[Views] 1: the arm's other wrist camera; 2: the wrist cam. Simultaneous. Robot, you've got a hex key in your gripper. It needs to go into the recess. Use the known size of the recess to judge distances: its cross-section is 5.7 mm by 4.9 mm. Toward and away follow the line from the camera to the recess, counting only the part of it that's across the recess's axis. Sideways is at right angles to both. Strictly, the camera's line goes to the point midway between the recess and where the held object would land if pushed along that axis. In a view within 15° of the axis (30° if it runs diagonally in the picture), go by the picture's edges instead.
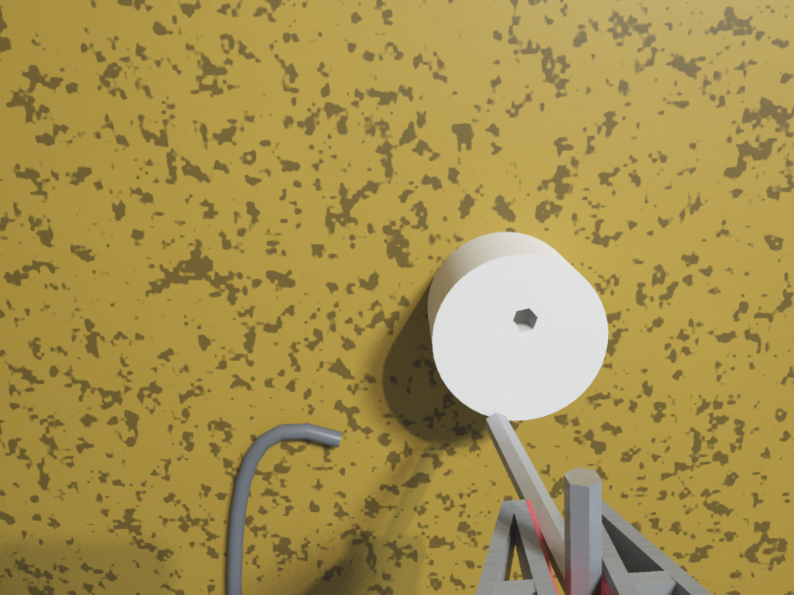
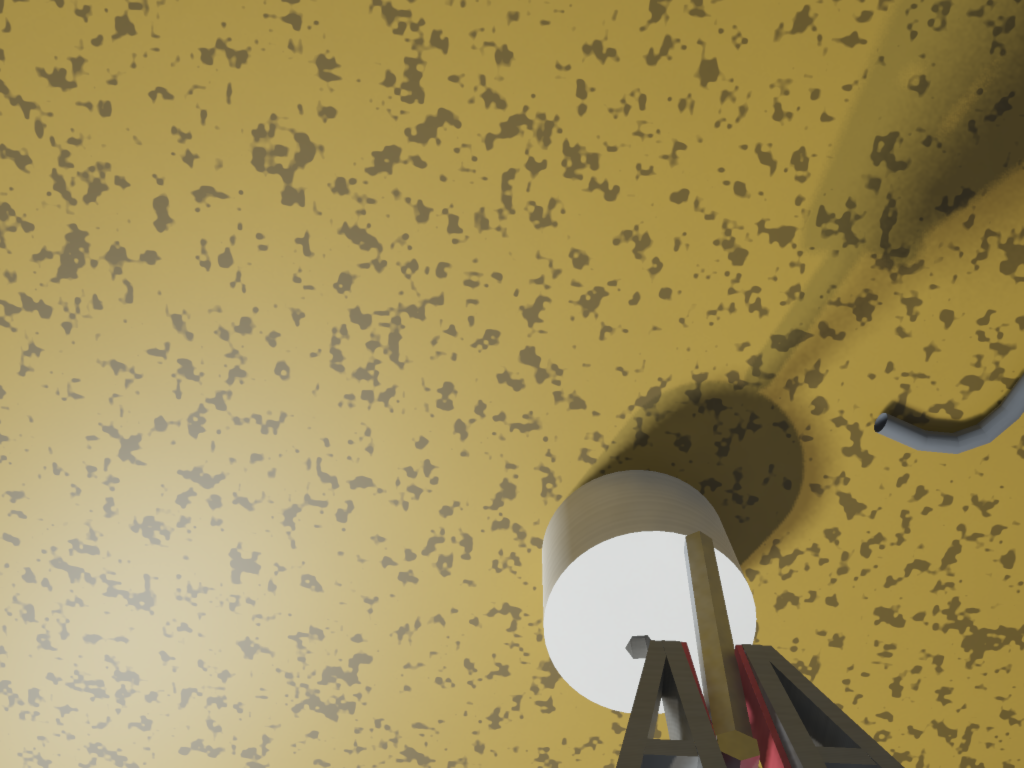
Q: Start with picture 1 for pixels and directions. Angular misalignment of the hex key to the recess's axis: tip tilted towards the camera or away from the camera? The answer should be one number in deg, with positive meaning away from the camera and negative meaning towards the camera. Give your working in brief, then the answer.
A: Tip at [495, 422]
50 mm back along its center line: [570, 567]
If it were straight, that would be at [539, 564]
The difference has a component of 14.7 px away from the camera
At about 5.53 px/mm, that's 14.7 / 5.53 = 2.7 mm
Its back end leans asin(2.7 / 50) = 3° that way, so its tip points towards the camera
Answer: -3

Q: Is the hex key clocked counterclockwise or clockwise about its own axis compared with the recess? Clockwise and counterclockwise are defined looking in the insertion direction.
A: counterclockwise

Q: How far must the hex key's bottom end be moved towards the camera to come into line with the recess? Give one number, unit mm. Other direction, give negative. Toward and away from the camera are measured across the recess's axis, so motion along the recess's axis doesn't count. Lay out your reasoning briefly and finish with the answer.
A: Picture 1: tip at [495, 422], recess at [524, 320]
Picture 2: tip at [697, 543], recess at [640, 647]
Let g be the gap along the axis, d the offset away from picture 1's camera, and s the offset to the right in picture 1
s ≈ -14.4 mm
In picture 1 it looks 16.7 mm out along the axis: 0.35 g + 0.93 d + 0.13 s = 16.7
In picture 2 it looks -15.3 mm out along the axis: 0.57 g - 0.82 d + 0.05 s = -15.3
Solving: g = 2.0 mm, d = 19.2 mm
Answer: +19.2

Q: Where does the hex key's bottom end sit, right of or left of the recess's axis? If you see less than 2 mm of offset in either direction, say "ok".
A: left

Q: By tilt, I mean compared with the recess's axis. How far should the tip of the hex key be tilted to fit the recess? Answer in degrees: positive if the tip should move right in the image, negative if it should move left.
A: +5°

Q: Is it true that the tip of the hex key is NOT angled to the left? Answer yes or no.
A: no
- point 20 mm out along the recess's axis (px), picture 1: [543, 351]
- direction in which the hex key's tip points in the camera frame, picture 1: [-0.10, -0.28, 0.95]
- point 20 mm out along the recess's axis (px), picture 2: [654, 719]
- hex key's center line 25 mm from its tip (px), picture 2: [710, 621]
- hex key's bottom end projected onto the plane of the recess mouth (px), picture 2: [695, 538]
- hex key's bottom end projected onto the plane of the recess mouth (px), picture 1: [494, 418]
